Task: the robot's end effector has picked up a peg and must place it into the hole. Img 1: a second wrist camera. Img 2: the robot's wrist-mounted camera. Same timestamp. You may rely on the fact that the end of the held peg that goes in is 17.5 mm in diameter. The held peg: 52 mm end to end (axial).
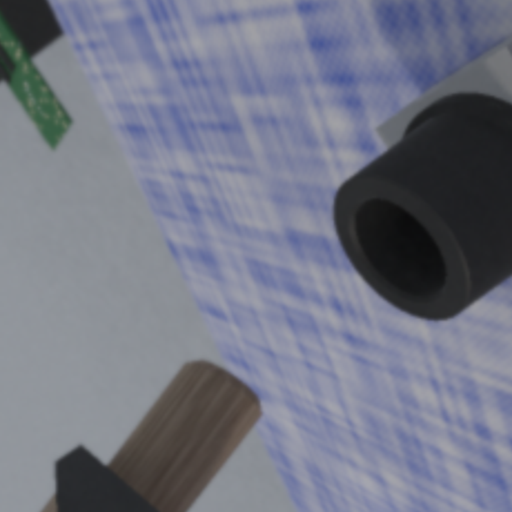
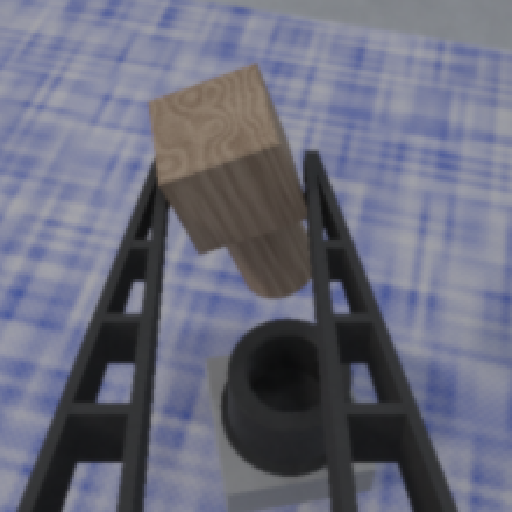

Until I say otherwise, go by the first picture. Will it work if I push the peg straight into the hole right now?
No. Swing the peg's rear end 17 deg up in the image and 5 deg toward the camera, pivoting on its tip. Shift the peg 5.7 mm toward the camera. Then slide it straight in.
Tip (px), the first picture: (229, 380)
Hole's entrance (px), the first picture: (395, 251)
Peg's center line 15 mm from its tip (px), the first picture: (180, 443)
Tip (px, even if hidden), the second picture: (281, 270)
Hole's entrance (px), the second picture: (289, 371)
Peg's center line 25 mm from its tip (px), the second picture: (250, 204)
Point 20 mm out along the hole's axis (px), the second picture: (293, 328)
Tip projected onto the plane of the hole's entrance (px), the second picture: (276, 353)
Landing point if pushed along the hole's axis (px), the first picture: (386, 266)
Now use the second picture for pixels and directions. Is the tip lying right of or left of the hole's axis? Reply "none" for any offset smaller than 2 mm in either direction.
Left
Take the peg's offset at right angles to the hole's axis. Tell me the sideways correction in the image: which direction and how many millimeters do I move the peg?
Right, 3.6 mm
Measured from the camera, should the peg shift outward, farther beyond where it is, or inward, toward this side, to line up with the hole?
Inward
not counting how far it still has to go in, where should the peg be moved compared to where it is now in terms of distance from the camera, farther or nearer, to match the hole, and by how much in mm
nearer, 4.6 mm
